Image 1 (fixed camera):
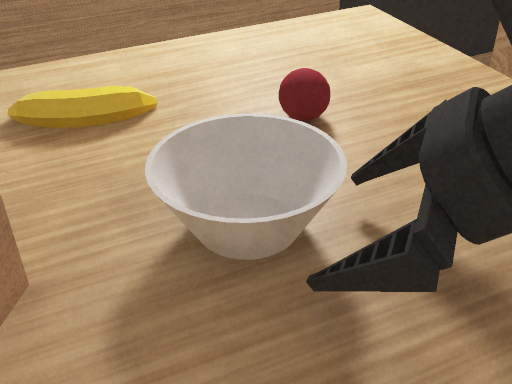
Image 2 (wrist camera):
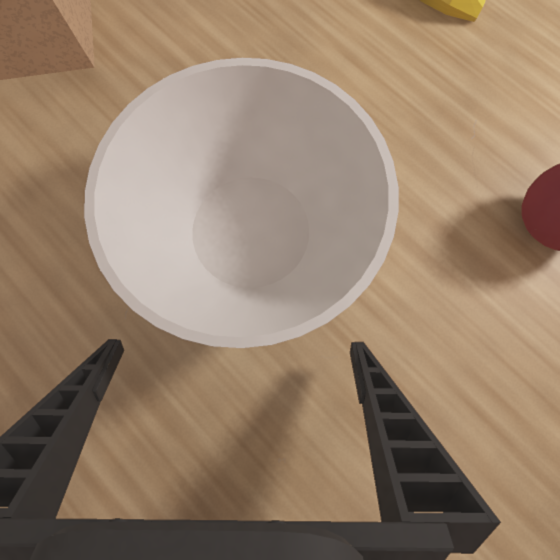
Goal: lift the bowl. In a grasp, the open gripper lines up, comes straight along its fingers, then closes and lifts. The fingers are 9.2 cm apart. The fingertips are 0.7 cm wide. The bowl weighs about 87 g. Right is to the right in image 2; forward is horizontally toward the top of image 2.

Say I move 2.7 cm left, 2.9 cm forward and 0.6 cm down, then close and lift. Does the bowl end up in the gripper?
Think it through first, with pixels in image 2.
Open fingertips: (73, 277) and (283, 280)
Their height above the table: 1.0 cm
Way in: a finger hits the bowl at (283, 319).
Answer: No
